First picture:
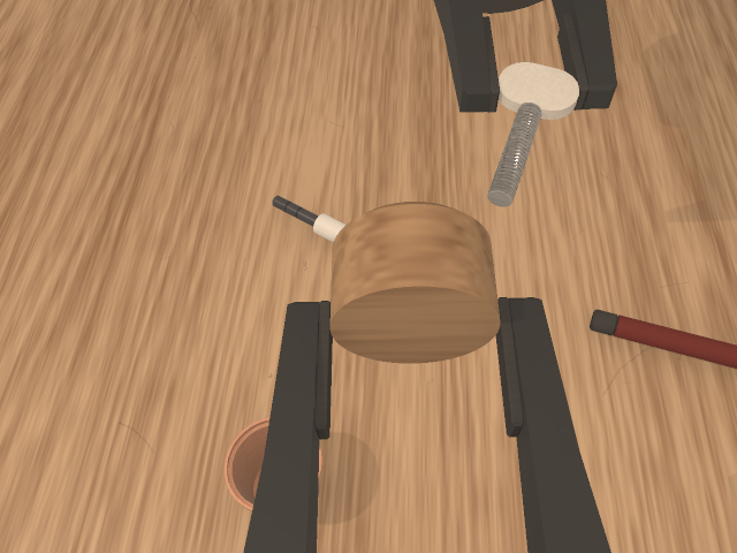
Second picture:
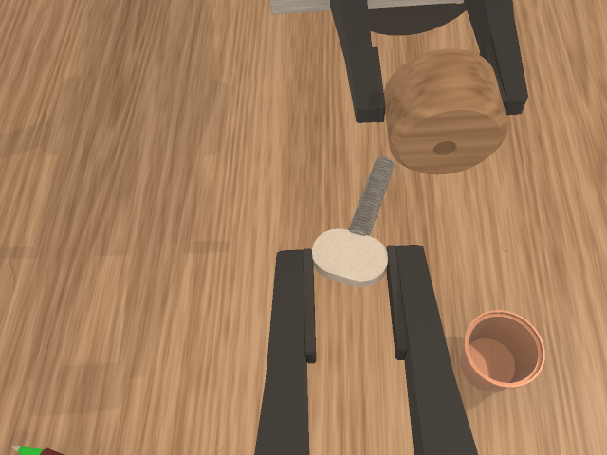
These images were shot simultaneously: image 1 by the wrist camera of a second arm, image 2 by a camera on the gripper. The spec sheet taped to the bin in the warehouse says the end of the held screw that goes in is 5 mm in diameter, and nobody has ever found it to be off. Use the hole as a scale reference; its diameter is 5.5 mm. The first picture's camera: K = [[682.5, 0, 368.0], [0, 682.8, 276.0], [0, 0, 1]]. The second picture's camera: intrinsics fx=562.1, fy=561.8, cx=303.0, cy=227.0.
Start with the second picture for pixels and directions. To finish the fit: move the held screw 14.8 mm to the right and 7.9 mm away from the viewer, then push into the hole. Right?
No. Tilt the held screw's back end 20 degrees to the right and 8 degrees away from the viewer, pivoting on its tip. Then make that move, and slide it straight in.
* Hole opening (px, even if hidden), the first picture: (414, 247)
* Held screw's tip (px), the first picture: (499, 199)
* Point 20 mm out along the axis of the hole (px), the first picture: (410, 165)
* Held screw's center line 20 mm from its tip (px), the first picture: (527, 120)
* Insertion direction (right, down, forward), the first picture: [0.00, 0.86, -0.52]
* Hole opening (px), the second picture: (445, 149)
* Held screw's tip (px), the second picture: (384, 163)
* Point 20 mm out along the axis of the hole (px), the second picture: (457, 215)
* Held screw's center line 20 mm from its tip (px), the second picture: (360, 228)
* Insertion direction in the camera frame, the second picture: [-0.02, -0.85, 0.52]
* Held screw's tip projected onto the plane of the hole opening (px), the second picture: (382, 140)
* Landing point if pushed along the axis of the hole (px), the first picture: (503, 230)

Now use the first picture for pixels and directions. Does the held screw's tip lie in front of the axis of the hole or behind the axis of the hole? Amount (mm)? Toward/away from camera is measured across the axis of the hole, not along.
2.8 mm in front

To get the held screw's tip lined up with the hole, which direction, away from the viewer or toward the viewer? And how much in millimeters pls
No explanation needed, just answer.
2.8 mm away

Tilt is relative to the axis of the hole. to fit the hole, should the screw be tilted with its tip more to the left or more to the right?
right

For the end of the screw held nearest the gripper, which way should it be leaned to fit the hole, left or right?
left

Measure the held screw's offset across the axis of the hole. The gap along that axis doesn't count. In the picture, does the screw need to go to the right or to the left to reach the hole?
It needs to go to the left.
